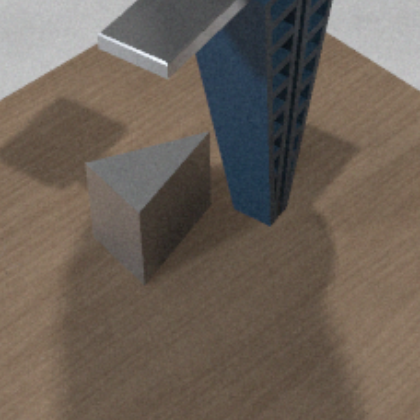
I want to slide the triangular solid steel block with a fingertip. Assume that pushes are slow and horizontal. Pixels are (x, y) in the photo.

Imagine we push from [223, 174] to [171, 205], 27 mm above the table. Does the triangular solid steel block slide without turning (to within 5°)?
Yes.
